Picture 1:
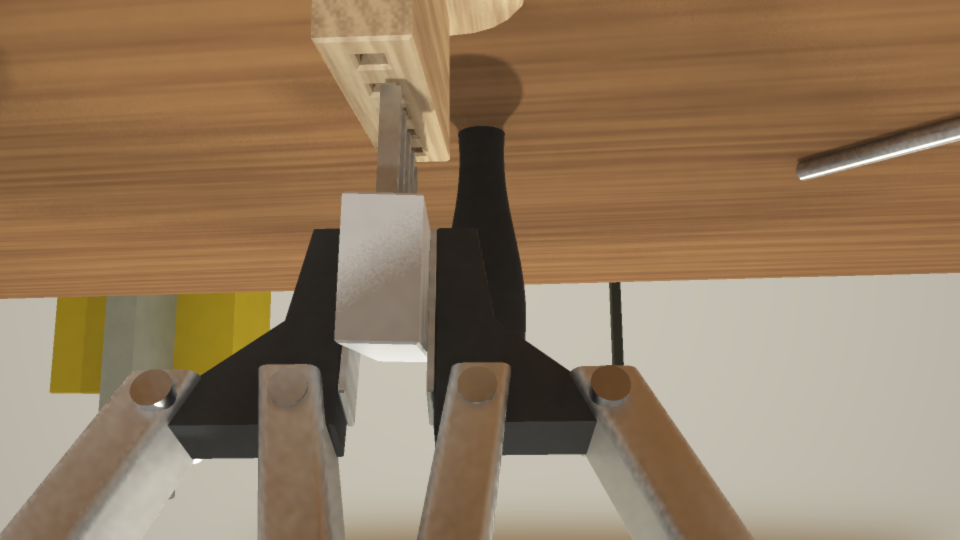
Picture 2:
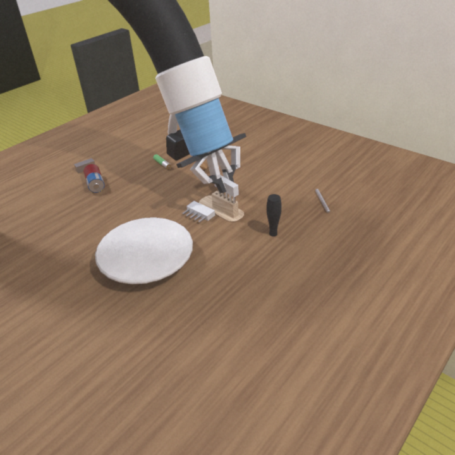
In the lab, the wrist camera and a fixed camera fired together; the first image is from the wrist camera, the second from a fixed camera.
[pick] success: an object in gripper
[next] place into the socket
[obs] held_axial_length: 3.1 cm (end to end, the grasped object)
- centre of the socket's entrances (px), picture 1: (394, 113)
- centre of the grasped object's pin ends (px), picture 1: (402, 134)
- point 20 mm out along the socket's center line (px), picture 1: (393, 261)
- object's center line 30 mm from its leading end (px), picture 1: (393, 350)
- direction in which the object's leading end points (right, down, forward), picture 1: [0.02, -0.99, 0.17]
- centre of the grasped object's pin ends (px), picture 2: (227, 198)
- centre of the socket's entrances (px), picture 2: (224, 197)
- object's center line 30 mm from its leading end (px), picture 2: (225, 180)
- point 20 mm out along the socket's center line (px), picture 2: (223, 186)
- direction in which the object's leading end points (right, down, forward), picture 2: [0.07, 0.76, 0.64]
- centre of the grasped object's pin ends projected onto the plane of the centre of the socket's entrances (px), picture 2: (227, 198)
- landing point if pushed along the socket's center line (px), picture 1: (402, 126)

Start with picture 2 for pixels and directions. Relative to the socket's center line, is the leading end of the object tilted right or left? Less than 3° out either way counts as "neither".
neither

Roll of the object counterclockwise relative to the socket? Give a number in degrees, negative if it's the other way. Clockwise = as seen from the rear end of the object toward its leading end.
-4

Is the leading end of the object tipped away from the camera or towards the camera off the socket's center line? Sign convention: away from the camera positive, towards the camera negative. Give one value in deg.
+1

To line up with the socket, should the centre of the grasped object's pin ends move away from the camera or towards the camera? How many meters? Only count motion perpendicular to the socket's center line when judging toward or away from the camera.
away, 0.003 m

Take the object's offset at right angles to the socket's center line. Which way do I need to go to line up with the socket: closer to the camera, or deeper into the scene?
Deeper into the scene.
